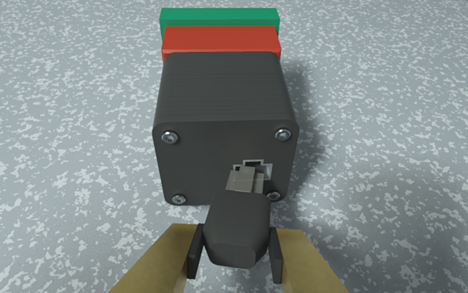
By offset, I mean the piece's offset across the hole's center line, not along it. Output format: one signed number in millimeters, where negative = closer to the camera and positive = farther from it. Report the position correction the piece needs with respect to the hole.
-0.9
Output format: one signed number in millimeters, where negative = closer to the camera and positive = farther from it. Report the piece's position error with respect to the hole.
0.9
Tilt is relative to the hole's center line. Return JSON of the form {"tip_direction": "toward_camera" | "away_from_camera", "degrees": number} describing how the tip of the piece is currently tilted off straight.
{"tip_direction": "away_from_camera", "degrees": 17.3}
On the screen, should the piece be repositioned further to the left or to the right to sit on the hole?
It should be repositioned further to the right.
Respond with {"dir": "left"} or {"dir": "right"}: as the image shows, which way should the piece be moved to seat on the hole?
{"dir": "right"}
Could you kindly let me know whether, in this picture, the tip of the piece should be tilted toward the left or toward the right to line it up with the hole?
The tip should be tilted toward the left.
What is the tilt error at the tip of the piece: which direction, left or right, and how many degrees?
Right, 9.6°
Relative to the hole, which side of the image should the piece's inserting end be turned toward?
Left
